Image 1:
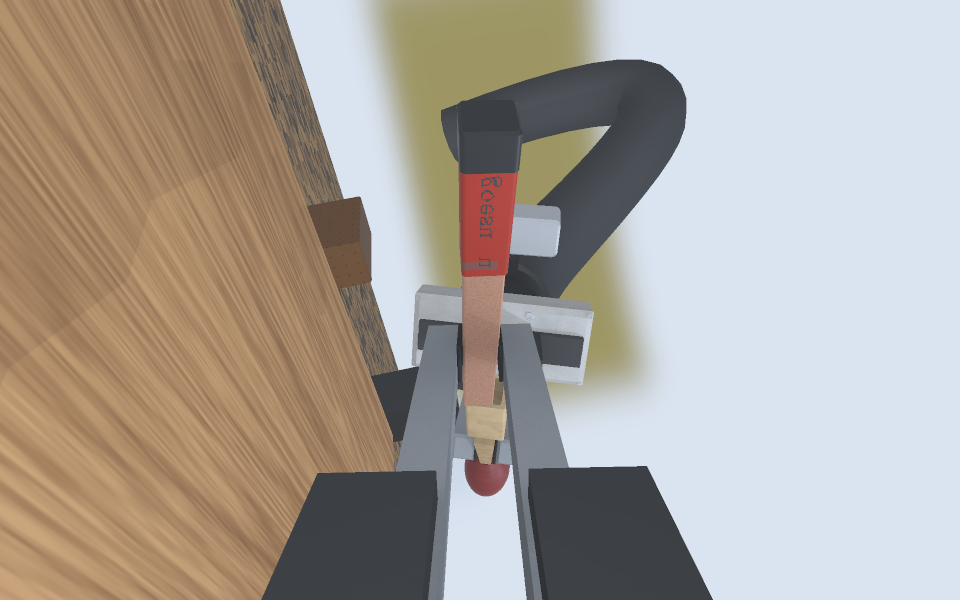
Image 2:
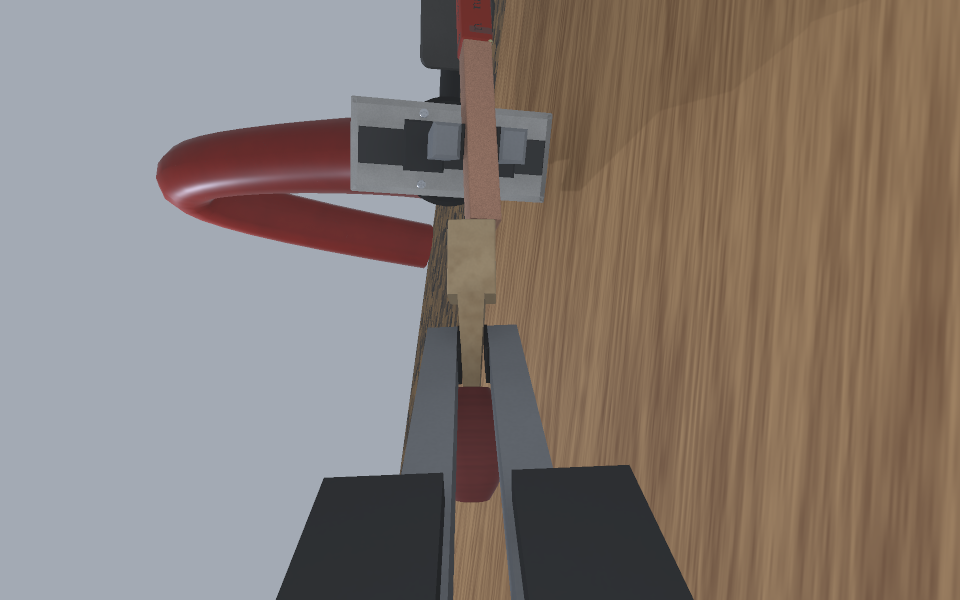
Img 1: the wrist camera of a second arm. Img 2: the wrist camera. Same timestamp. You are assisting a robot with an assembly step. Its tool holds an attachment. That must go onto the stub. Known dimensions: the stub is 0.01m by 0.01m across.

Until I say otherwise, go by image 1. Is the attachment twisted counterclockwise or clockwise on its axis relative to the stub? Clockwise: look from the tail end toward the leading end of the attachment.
counterclockwise
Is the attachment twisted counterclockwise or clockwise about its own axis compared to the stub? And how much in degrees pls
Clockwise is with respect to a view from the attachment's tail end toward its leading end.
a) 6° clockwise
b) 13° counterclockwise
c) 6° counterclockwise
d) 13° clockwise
b
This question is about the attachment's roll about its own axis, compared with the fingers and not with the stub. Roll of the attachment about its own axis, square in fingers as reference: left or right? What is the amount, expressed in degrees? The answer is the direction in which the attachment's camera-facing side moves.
left, 2°
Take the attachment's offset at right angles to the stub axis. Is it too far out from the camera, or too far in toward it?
Too far out from the camera, 2 mm.
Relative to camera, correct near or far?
Near
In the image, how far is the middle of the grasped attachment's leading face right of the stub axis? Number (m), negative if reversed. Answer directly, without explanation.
+0.004
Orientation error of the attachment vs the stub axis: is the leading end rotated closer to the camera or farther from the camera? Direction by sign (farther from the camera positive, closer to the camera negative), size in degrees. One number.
+3
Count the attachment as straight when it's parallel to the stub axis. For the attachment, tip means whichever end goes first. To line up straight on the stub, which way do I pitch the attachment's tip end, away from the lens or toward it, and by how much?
Toward the lens, 3°
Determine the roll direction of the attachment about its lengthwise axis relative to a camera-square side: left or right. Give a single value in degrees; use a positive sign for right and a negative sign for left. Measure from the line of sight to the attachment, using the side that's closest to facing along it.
-8
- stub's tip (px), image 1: (477, 392)
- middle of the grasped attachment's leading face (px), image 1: (487, 390)
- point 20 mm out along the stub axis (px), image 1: (476, 417)
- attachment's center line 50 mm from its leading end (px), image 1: (487, 452)
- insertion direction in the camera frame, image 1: [0.02, -0.62, -0.78]
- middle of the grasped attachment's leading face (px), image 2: (472, 227)
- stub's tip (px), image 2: (483, 225)
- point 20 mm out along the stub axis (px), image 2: (485, 285)
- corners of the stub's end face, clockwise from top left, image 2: (470, 217), (502, 219), (494, 232), (464, 231)
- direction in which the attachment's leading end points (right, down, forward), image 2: [0.00, -0.97, 0.22]
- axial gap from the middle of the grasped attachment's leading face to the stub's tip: 0.001 m
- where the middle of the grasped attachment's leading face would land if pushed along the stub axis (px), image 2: (472, 223)
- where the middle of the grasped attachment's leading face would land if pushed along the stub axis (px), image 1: (488, 388)
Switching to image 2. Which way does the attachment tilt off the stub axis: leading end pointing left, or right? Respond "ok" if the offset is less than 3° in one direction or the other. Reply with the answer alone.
ok
